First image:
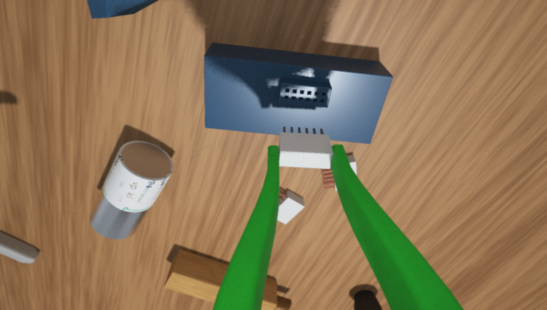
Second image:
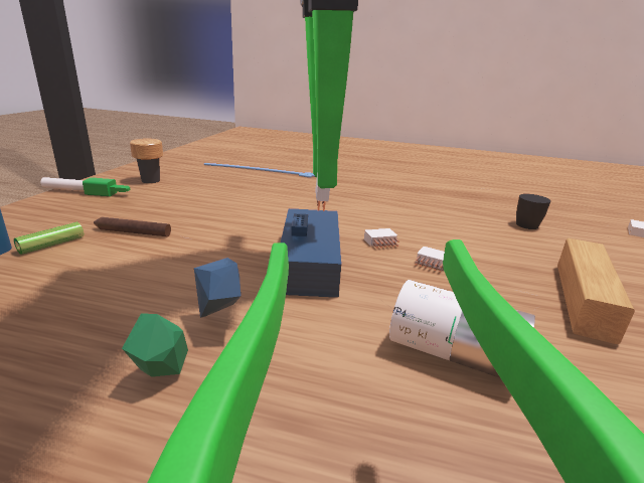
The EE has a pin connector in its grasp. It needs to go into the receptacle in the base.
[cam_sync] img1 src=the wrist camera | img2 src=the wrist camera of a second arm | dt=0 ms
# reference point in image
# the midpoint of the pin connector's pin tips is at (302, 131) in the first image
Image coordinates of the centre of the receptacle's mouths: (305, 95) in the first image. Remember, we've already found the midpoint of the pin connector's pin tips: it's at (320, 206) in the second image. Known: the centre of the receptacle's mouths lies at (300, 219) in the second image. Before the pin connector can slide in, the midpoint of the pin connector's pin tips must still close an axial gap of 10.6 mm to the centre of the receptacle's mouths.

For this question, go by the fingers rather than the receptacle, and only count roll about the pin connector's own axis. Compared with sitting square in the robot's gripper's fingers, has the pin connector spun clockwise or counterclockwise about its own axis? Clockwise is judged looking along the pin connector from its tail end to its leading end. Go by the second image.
Clockwise
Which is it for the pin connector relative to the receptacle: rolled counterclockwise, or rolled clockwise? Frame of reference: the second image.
Counterclockwise
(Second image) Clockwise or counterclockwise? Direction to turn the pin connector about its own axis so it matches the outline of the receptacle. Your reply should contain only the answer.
Clockwise
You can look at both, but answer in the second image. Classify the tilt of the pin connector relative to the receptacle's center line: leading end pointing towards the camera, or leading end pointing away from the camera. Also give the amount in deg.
0°
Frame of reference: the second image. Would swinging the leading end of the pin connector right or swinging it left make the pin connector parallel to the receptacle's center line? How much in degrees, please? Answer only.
3° right
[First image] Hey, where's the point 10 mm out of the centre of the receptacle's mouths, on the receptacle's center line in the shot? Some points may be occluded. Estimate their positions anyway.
(306, 105)
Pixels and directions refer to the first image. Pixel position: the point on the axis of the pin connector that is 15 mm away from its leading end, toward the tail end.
(304, 150)
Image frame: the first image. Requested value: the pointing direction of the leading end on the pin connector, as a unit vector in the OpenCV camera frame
[0.02, -0.61, 0.79]
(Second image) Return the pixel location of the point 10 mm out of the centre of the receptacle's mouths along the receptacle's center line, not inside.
(300, 205)
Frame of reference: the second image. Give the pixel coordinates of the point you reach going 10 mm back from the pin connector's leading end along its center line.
(322, 192)
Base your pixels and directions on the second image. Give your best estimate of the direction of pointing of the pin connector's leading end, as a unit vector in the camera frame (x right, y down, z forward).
[-0.11, 0.89, 0.44]
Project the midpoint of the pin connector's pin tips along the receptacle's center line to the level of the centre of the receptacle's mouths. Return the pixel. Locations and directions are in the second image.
(319, 220)
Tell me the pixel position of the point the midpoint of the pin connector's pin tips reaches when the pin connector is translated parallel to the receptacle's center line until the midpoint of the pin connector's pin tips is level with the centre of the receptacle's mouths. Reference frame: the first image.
(300, 120)
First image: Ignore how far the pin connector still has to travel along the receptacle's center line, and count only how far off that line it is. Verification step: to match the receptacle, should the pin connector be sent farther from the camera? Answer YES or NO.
NO
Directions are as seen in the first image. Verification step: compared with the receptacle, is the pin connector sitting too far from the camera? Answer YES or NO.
YES
